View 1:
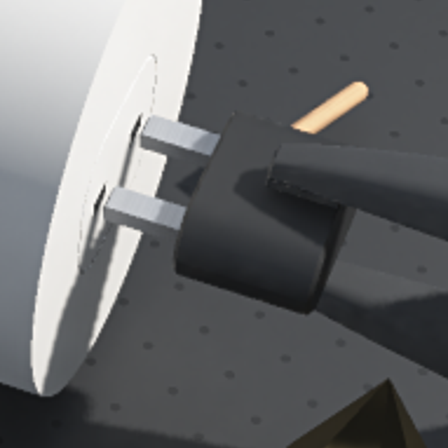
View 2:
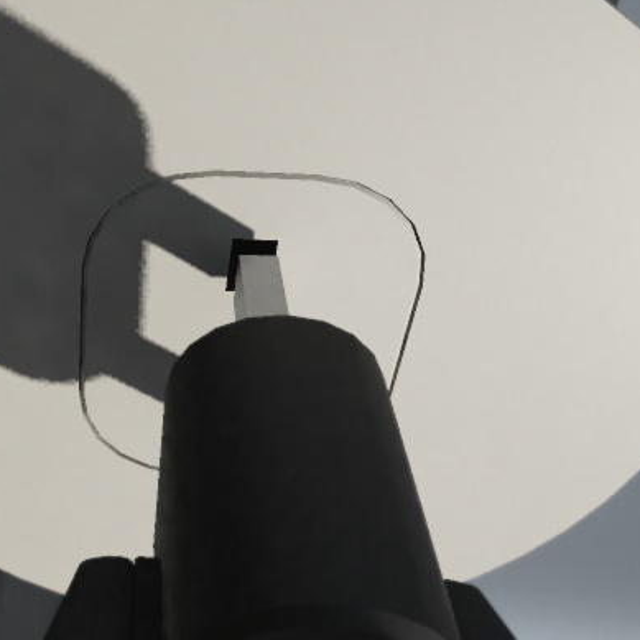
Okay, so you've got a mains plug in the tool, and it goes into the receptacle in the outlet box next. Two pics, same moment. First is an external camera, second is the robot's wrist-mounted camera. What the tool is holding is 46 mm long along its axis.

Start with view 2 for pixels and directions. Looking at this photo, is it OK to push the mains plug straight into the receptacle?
Yes. It's lined up and straight, so guide it straight in.
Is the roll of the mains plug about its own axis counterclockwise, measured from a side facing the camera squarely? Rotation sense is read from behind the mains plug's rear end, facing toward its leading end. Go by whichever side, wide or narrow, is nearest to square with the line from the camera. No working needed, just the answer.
No
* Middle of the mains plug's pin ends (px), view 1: (126, 165)
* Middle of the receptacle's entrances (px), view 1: (117, 164)
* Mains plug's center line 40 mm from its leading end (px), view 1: (310, 223)
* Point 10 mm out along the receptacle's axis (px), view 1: (163, 178)
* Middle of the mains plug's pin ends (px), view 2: (244, 353)
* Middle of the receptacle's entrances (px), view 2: (239, 343)
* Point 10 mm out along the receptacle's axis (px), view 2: (247, 406)
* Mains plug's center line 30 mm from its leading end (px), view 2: (272, 586)
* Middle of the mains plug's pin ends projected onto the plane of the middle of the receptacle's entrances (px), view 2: (242, 343)
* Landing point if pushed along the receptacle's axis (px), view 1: (117, 163)
